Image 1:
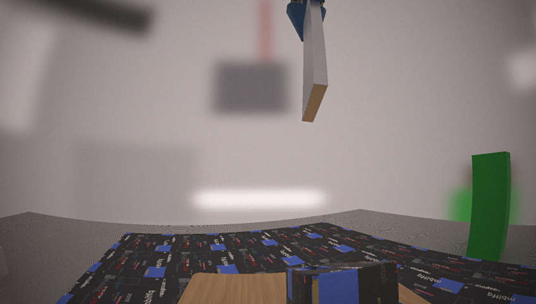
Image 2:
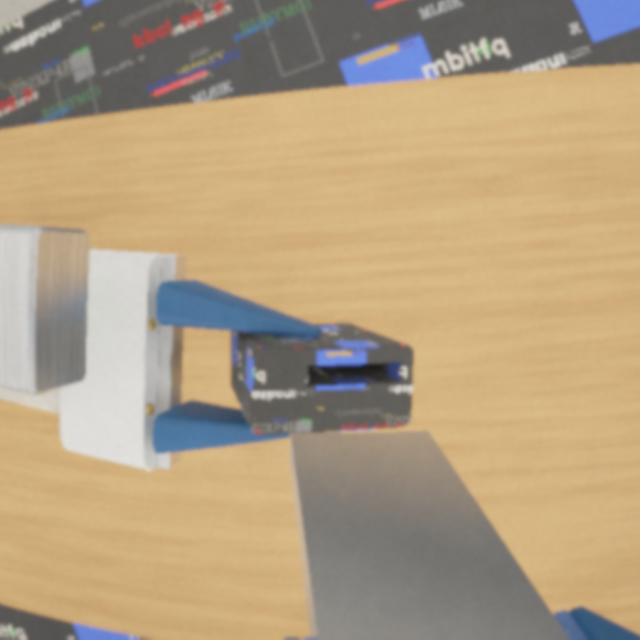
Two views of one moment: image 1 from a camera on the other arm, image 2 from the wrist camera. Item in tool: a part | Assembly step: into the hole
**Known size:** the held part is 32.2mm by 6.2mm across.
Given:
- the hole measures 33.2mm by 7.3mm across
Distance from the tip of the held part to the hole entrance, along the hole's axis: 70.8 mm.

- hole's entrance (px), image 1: [312, 267]
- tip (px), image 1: [313, 105]
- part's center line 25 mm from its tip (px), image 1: [313, 67]
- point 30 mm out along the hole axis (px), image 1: [308, 202]
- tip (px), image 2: [359, 444]
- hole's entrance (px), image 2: [355, 374]
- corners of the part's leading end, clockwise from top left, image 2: [290, 432], [427, 429], [425, 453], [289, 456]
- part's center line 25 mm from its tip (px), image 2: [378, 494]
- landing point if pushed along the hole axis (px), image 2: [298, 384]
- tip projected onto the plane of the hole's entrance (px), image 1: [332, 268]
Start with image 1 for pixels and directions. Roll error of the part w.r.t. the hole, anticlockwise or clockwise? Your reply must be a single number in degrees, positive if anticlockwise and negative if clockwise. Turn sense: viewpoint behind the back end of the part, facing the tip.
0
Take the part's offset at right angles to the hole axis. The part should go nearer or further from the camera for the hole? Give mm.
Further, 18.6 mm.
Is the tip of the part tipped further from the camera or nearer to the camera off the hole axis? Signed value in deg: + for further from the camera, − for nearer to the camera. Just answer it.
6
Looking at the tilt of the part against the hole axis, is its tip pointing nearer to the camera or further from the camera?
further
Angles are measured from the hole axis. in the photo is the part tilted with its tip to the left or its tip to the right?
left
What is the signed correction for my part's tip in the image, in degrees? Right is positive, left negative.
8°
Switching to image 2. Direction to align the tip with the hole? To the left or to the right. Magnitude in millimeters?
20.0 mm right
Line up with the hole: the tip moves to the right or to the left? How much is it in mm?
20.0 mm right
